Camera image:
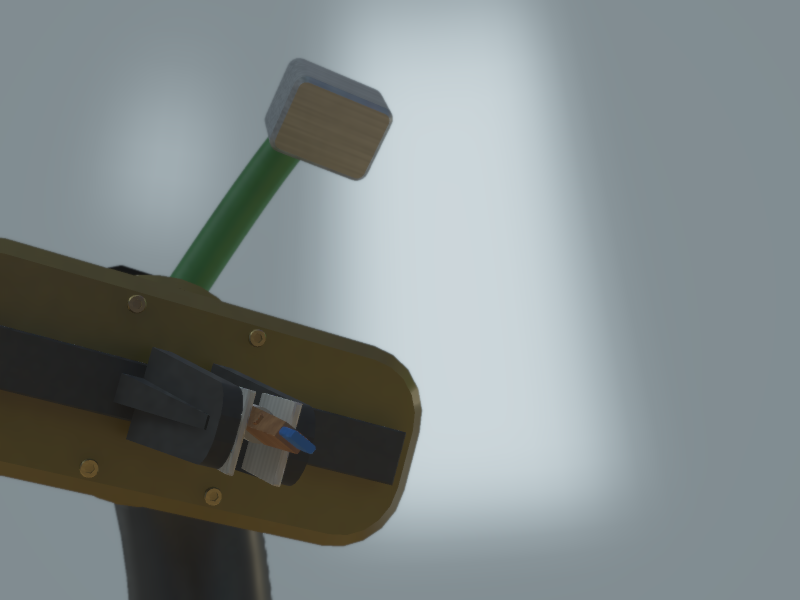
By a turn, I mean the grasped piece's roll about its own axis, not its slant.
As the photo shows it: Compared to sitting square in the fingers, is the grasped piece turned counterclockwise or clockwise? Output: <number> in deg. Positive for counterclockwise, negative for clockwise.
-24
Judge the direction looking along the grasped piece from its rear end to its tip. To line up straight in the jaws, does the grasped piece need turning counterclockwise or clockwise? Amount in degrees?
clockwise, 24°
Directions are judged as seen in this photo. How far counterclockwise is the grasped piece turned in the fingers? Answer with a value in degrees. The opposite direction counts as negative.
-24
